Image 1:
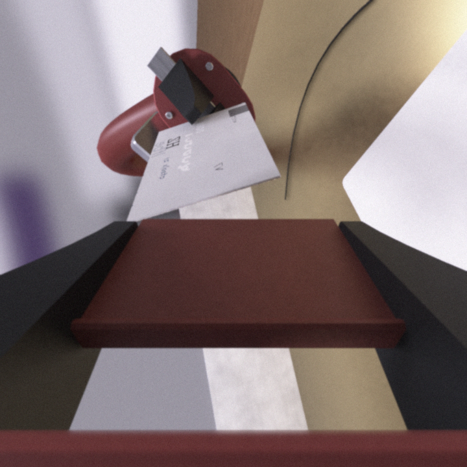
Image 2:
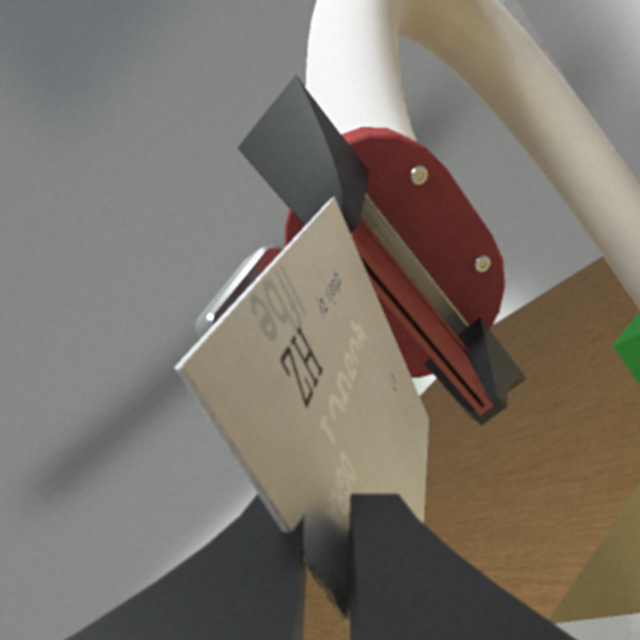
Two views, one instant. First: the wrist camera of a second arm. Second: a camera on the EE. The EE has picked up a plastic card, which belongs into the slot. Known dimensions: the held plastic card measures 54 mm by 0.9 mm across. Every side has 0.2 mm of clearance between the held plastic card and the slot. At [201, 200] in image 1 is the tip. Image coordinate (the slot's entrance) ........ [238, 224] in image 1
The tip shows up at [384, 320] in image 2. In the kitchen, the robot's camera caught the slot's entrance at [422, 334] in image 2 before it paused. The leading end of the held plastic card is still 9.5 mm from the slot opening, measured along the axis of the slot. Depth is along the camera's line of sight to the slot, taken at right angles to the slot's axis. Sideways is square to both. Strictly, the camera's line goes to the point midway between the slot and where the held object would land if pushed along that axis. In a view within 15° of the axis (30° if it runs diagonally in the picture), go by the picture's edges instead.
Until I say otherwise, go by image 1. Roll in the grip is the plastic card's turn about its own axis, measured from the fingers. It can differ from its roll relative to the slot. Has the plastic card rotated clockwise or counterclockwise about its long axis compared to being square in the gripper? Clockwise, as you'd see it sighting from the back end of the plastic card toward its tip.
counterclockwise
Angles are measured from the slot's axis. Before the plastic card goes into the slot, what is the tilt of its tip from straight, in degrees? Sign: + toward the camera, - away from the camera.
-6.6°
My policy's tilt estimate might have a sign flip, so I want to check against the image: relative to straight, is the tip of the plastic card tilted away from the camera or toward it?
The tip is tilted away from the camera.
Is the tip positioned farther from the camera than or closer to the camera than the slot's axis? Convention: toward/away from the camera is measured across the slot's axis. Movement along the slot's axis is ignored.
closer
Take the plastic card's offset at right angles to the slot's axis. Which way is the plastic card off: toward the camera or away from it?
Toward the camera, 1.3 mm.
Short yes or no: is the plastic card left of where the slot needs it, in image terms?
Yes
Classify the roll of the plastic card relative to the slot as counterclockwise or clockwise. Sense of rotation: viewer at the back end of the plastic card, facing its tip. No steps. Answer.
clockwise
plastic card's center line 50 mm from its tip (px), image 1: [201, 141]
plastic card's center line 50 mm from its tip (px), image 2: [358, 425]
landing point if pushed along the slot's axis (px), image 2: [381, 307]
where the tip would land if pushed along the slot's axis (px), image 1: [197, 215]
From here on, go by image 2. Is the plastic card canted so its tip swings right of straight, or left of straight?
Right
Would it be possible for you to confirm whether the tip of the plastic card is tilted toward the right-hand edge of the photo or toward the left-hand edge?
It is tilted toward the right-hand edge.
